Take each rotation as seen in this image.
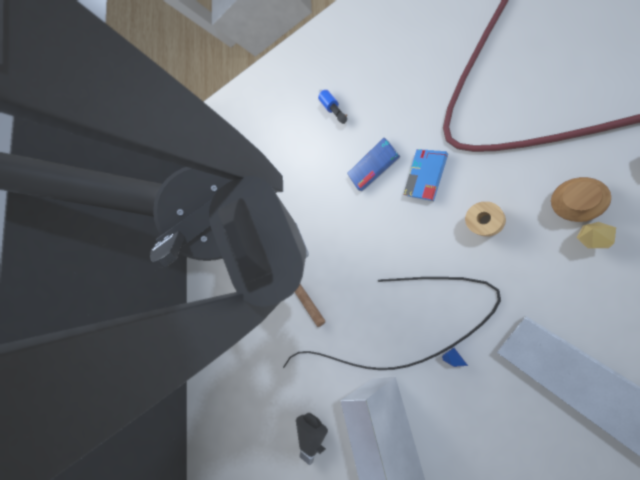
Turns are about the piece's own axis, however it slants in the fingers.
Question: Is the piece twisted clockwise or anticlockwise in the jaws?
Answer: anticlockwise
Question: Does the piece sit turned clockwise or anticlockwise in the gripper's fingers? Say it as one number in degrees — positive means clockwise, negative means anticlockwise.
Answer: -23
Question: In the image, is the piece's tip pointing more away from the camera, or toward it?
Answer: away
